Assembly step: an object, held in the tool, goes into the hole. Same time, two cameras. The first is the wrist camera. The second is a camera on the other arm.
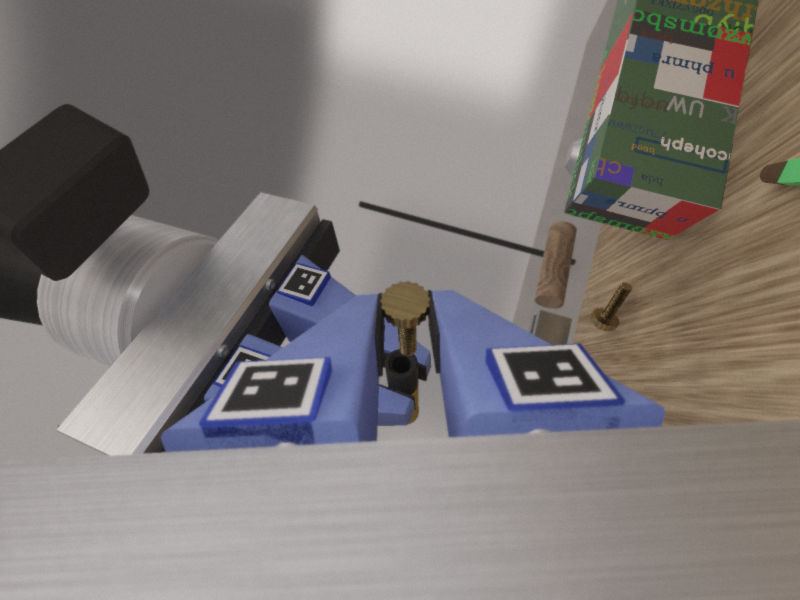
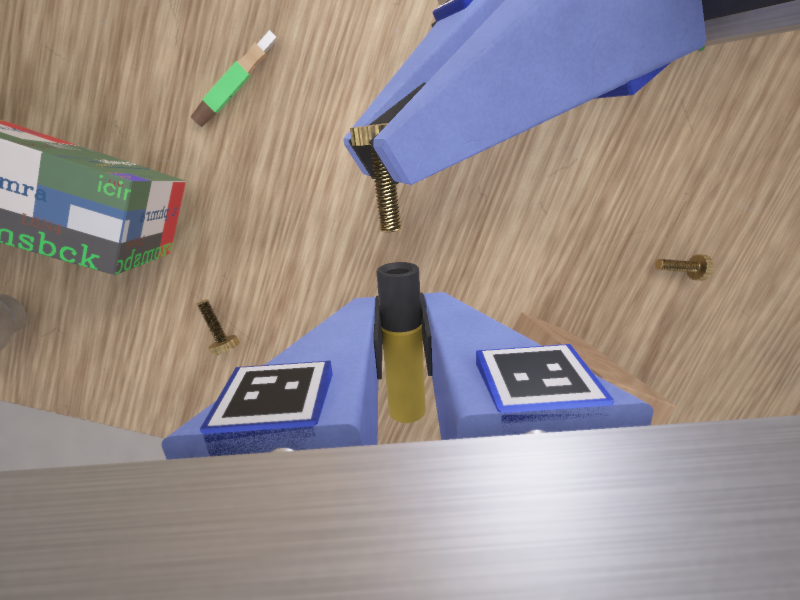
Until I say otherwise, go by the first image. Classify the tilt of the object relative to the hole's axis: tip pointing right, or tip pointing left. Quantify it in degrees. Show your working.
Tip at [408, 348]
20 mm back along its center line: [406, 313]
If it were straight, that would be at [406, 316]
The difference has a component of 0.1 px left
At about 3.34 px/mm, that's 0.1 / 3.34 = 0.0 mm
Its tail end leans asin(0.0 / 20) = 0° that way
Answer: 0°
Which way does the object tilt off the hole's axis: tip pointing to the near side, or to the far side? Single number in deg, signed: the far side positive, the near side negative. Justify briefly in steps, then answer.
If it were straight, the object would be seen about 29° from end-on
It's seen about 31° from end-on
Its tail end leans 31 - 29 = 2° to the far side, so its tip points to the near side
Answer: -2
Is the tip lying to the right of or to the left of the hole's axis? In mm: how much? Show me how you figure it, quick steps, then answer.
Tip at [408, 348], hole at [401, 363]
Gap along the axis ≈ 10.4 mm
Pushed straight in, it lands at [408, 362]
Its miss has a component of 7.7 px right
Scale that way ≈ 2.79 px/mm
Offset = 7.7 / 2.79 = 2.8 mm
Answer: right, 2.8 mm
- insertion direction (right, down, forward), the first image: [0.04, 0.58, 0.81]
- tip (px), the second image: [390, 229]
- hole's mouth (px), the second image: [397, 268]
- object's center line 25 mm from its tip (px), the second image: [379, 131]
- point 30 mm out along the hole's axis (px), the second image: [389, 154]
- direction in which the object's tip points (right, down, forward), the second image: [0.10, 0.91, 0.41]
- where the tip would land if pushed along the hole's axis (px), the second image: [393, 265]
